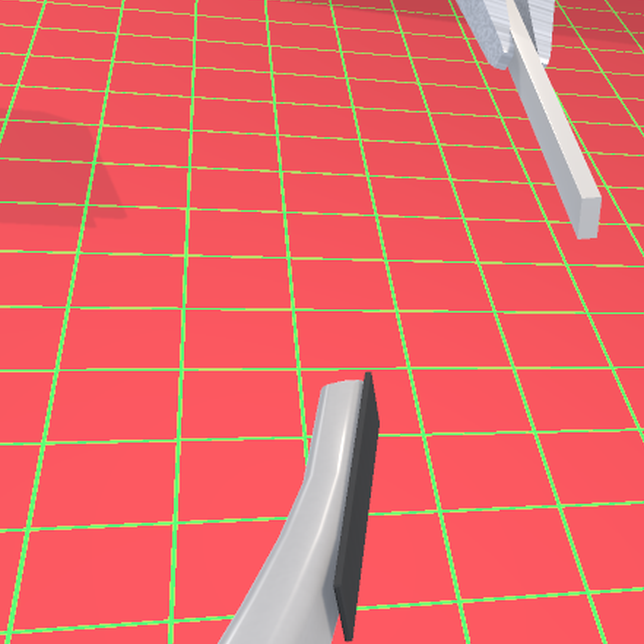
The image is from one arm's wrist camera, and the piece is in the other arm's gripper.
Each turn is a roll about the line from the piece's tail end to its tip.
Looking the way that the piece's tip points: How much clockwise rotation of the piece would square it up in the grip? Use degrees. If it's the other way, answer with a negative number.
-19.9

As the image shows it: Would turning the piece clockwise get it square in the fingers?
Yes

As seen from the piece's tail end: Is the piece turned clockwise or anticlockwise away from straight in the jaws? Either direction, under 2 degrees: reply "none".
Clockwise

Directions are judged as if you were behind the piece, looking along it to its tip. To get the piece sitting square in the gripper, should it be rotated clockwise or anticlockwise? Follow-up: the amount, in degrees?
19.9 degrees anticlockwise
